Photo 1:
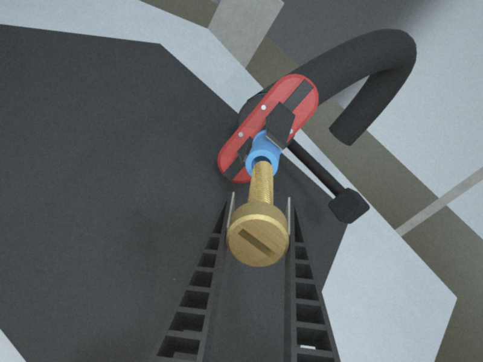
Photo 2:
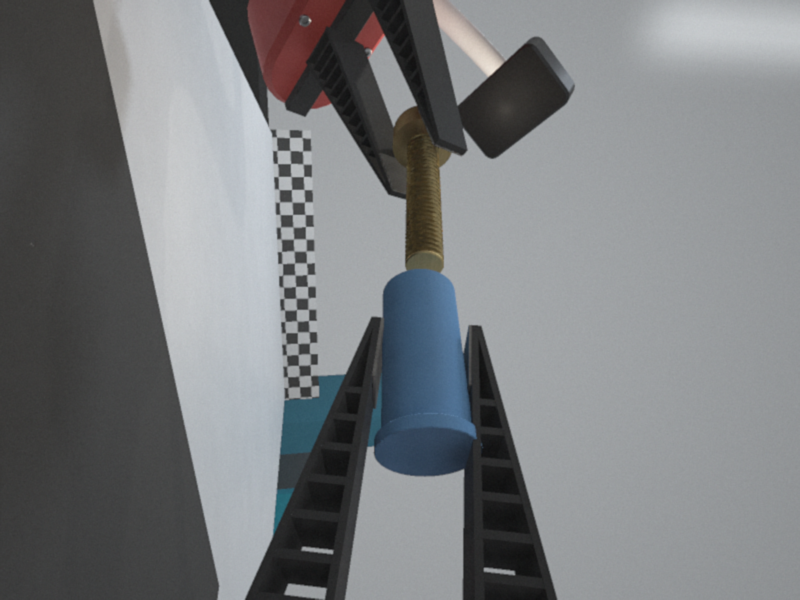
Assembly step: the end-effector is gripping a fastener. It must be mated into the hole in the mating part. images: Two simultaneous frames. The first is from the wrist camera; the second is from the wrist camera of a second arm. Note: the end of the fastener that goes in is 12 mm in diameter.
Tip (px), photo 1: (262, 170)
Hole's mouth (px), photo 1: (261, 165)
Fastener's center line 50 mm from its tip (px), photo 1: (259, 211)
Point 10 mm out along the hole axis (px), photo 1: (259, 171)
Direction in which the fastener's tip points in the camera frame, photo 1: [0.11, -0.41, 0.91]
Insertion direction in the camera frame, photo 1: [0.17, -0.39, 0.90]
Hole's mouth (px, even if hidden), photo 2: (418, 294)
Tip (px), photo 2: (424, 266)
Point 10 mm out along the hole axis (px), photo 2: (417, 270)
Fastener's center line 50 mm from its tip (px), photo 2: (423, 166)
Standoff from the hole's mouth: 1.1 cm
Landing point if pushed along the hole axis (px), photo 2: (426, 292)
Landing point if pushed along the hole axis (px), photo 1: (264, 163)
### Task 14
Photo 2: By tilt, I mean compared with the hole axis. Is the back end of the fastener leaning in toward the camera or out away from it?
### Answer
toward
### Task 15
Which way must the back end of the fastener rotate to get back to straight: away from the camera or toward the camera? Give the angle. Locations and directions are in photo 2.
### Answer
Away from the camera, 3°
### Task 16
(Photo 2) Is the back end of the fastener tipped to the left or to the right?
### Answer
right
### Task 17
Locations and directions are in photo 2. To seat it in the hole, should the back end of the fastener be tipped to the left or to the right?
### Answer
left
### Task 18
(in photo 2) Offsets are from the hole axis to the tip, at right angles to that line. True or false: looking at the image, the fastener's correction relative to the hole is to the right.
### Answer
False
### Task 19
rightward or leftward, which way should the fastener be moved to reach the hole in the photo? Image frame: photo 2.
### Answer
leftward
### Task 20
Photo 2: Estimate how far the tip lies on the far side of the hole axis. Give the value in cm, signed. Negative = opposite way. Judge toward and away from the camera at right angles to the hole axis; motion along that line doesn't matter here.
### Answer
-0.1
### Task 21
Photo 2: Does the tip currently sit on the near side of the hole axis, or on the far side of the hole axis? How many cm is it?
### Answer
Near side, 0.1 cm
